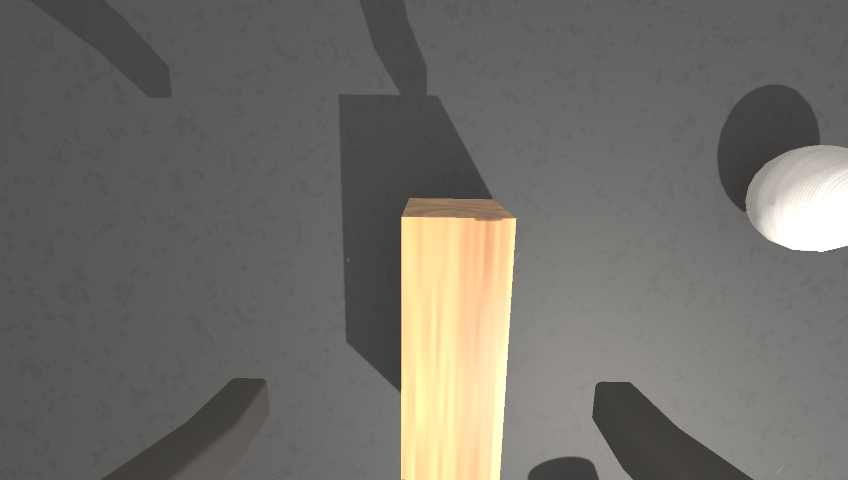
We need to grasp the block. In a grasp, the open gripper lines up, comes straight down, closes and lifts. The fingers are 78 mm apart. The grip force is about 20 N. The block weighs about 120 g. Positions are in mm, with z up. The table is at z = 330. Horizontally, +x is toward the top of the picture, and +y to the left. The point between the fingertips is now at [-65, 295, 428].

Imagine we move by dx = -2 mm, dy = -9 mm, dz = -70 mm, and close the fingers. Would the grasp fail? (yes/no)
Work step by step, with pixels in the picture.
Open fingertips: [356, 300] and [548, 302]
Their height above the table: 28 mm
Way in: clear.
The fingers overlap it by 23 mm from their tips.
Width at the pads: 37 mm
Once gripped, the pads press on it head-on.
Weight: about 120 g
Center of mass: [450, 328], 13 mm horizontally from the middle of where it's gripped
The pads can hold that.
Answer: no

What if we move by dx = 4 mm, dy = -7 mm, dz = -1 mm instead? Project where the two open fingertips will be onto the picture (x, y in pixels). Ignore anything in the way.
[296, 380] and [622, 384]

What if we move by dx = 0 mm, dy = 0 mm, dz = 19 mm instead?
[231, 455] and [631, 460]
